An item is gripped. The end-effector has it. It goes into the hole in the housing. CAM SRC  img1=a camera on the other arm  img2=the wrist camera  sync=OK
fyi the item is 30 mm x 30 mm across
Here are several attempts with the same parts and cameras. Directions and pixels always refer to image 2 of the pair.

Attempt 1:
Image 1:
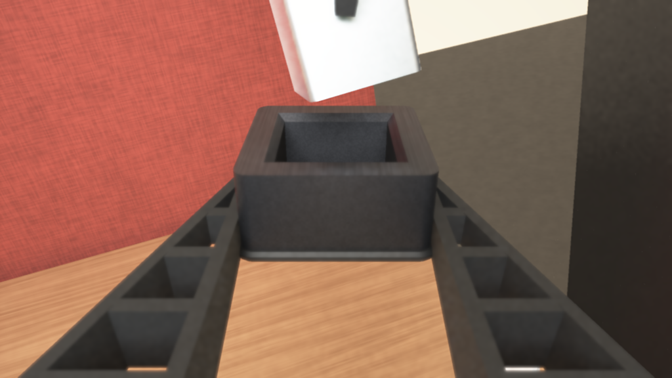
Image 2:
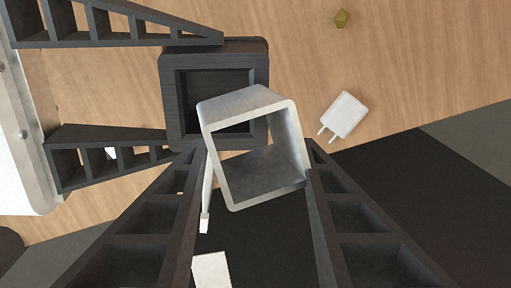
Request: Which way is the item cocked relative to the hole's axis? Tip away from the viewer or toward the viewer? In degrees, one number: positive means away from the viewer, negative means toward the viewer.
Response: 15

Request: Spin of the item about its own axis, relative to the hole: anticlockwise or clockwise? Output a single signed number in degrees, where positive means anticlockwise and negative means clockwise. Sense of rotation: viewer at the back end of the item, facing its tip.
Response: 14

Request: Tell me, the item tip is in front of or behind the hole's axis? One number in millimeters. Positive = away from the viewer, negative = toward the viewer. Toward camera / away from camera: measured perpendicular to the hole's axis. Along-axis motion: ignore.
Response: 4.1

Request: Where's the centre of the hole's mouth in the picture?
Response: x=216, y=105

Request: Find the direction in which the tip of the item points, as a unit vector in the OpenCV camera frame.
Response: [-0.19, -0.25, 0.95]

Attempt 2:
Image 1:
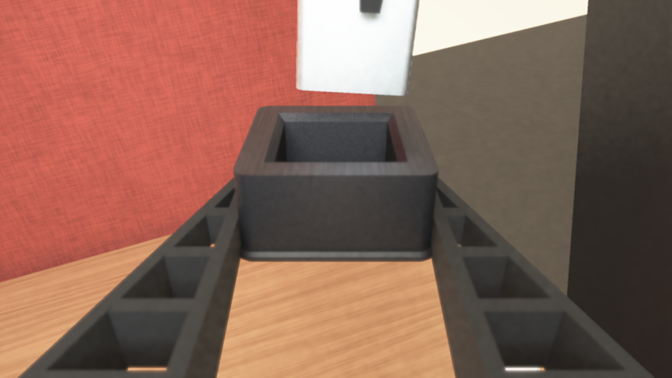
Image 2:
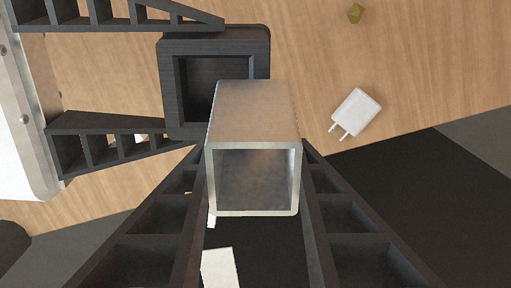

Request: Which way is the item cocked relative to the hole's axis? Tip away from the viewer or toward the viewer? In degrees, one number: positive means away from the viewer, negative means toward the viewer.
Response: -3

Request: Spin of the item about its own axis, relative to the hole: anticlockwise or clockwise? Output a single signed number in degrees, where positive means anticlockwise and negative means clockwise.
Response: 0

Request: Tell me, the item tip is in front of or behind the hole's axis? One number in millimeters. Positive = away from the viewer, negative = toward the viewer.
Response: 1.9

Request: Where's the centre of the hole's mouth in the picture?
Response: x=214, y=93

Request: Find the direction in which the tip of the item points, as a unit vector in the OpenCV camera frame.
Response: [-0.01, -0.54, 0.84]

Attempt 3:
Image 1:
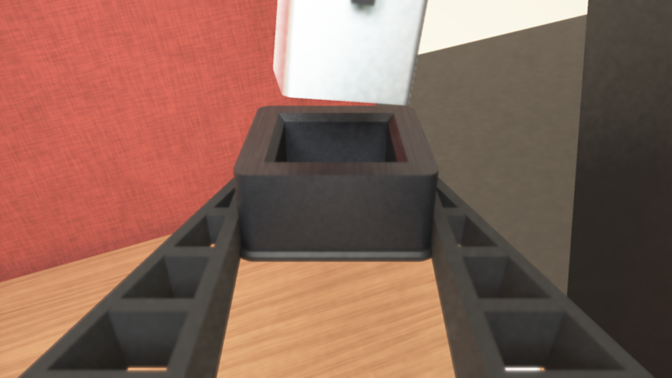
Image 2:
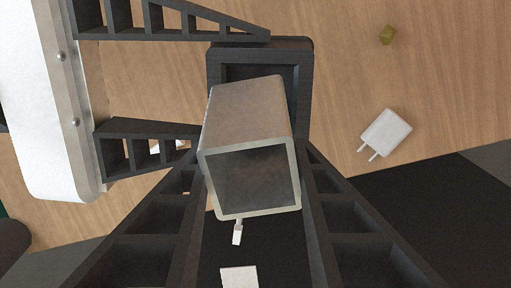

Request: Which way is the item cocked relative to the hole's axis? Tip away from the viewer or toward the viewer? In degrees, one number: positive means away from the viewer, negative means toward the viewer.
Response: -6

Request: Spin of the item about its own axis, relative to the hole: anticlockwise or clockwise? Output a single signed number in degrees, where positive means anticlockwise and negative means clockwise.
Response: 10

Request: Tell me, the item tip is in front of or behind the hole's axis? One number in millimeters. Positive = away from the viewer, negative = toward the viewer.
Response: 0.5

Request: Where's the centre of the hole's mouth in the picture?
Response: x=259, y=100

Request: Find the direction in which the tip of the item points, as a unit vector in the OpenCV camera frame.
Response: [-0.01, -0.54, 0.84]

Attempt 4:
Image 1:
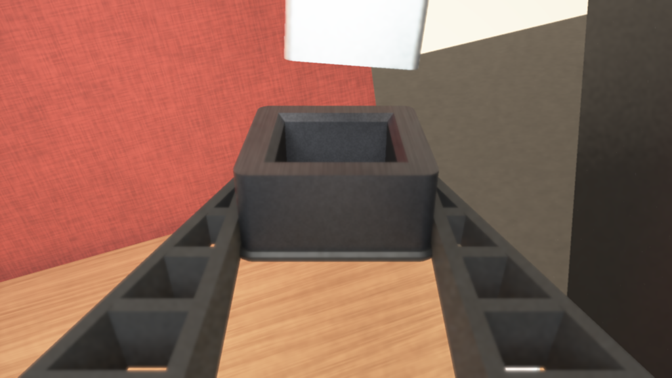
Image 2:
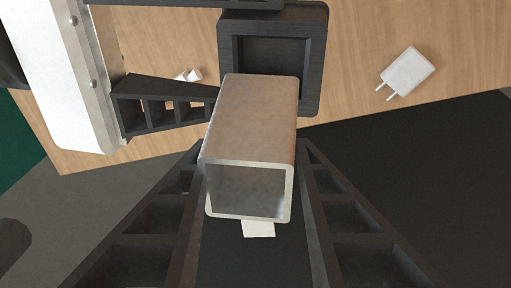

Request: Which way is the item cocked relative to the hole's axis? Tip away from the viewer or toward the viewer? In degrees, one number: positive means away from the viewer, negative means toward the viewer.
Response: -4

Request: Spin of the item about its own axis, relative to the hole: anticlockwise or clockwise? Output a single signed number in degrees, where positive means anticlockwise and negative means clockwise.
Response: 0

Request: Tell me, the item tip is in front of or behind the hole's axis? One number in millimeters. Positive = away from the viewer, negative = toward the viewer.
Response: 3.7

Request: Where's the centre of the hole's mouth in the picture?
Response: x=270, y=72

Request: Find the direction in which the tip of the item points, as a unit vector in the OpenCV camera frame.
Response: [0.12, -0.68, 0.73]
